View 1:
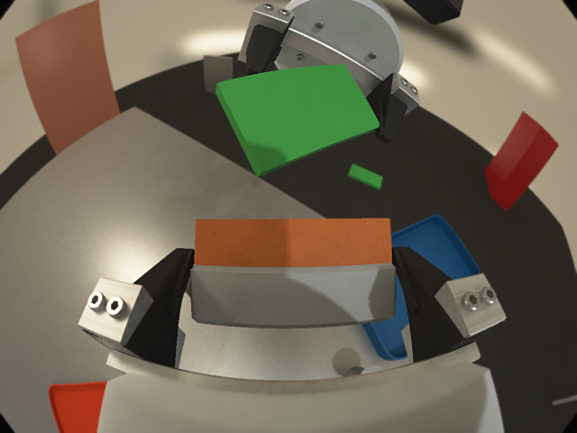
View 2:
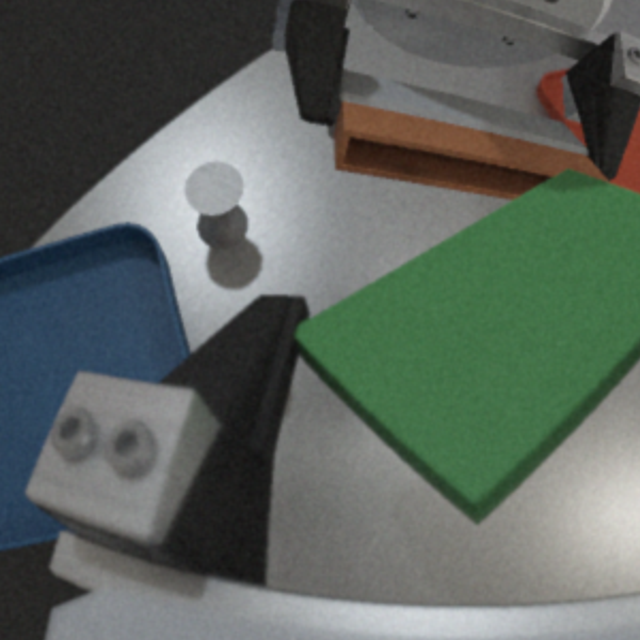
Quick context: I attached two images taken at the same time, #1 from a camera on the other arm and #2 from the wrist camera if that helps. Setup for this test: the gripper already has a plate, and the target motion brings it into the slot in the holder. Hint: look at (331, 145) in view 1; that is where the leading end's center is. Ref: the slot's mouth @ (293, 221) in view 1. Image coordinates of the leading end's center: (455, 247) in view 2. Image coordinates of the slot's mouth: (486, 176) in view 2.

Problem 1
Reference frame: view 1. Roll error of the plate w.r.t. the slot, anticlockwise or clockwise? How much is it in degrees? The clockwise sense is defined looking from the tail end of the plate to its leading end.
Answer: 20.7 degrees anticlockwise
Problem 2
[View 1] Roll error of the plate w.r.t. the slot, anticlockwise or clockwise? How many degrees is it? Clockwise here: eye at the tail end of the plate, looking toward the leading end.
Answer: 20.7 degrees anticlockwise
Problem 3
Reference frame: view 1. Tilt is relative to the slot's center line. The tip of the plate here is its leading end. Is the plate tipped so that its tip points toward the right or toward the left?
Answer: Its tip points toward the right.
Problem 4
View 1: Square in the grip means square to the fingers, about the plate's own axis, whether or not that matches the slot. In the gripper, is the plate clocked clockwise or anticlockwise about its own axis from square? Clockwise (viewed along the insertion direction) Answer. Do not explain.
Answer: anticlockwise
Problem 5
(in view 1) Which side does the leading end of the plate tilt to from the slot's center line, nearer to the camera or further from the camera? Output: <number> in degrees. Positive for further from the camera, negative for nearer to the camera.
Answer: 20.4
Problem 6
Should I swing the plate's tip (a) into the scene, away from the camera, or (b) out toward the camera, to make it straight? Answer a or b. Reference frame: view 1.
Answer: b
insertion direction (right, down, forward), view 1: [0.01, 0.98, -0.18]
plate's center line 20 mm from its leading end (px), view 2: (543, 294)
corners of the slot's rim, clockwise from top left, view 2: (349, 137), (605, 188), (594, 209), (342, 164)
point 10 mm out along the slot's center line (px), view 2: (498, 199)
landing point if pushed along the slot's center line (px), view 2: (425, 163)
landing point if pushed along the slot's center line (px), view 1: (336, 220)
